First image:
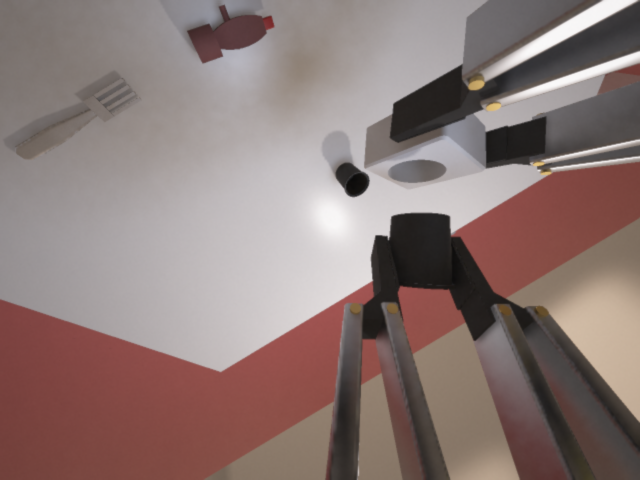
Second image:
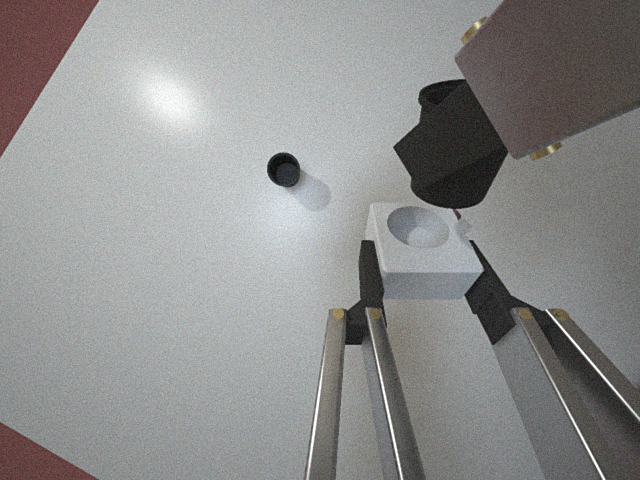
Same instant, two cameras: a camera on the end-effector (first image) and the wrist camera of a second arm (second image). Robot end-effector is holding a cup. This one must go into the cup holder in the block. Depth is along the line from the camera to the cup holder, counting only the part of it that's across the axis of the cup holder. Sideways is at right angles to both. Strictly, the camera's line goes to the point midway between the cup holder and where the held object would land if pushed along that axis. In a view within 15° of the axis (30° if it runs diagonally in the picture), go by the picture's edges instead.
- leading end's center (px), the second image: [446, 187]
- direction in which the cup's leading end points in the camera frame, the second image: [0.07, 0.70, 0.71]
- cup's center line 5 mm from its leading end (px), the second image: [449, 177]
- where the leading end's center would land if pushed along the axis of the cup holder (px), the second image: [426, 233]
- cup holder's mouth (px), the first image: [415, 172]
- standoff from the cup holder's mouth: 29 mm
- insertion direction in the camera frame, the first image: [0.09, -0.99, 0.14]
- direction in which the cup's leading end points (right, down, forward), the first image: [0.06, -1.00, 0.07]
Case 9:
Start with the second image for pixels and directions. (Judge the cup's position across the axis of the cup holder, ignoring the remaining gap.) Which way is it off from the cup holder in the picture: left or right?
Right
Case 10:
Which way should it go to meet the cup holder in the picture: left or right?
Left
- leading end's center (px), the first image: [419, 217]
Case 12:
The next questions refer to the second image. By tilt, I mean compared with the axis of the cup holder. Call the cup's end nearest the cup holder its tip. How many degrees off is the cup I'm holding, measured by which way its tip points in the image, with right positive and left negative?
5°
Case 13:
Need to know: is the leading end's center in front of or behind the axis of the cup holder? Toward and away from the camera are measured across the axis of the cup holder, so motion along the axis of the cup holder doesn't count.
in front
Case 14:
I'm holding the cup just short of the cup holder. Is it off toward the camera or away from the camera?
It's off toward the camera.
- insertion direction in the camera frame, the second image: [0.00, 0.68, 0.74]
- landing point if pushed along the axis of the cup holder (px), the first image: [421, 167]
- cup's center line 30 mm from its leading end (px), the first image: [417, 272]
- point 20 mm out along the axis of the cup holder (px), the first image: [414, 205]
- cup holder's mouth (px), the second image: [417, 225]
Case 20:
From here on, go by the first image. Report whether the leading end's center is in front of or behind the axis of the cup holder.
in front
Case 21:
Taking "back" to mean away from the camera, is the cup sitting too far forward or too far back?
too far forward
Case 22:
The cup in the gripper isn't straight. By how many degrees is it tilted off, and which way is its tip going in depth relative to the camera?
5°, tip toward the camera
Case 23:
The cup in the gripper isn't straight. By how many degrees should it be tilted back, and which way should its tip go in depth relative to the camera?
5°, tip away from the camera
